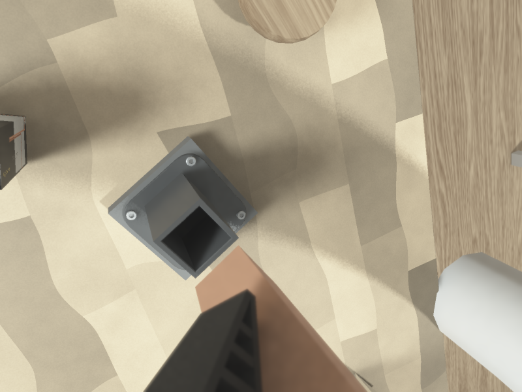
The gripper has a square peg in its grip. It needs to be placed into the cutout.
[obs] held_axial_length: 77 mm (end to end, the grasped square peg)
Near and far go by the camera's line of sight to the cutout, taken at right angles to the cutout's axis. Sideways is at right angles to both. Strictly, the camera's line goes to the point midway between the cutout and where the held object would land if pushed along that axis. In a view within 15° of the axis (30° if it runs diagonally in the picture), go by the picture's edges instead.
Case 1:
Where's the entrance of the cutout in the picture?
[197, 239]
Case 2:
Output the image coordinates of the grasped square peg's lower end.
[236, 284]
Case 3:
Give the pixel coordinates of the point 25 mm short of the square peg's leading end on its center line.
[255, 318]
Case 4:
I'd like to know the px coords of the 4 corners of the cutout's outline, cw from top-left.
[161, 241], [199, 206], [231, 238], [195, 271]
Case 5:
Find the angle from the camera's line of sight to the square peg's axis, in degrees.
23
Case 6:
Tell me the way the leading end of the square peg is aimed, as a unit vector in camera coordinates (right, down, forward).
[-0.26, -0.12, 0.96]
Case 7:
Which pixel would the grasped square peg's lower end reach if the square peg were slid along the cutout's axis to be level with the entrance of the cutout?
[205, 232]
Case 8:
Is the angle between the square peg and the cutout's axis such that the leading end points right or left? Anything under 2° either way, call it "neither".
neither
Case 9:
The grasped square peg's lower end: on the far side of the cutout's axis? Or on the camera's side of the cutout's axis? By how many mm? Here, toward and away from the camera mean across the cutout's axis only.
1.2 mm to the camera's side
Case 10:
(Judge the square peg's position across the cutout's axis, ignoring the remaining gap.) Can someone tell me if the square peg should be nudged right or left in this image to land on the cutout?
It should be nudged left.
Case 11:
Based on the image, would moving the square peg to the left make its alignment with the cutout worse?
No
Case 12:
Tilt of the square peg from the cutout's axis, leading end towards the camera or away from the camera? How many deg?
11° away
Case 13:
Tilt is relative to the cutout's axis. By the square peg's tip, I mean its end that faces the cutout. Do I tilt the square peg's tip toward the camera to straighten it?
Yes.
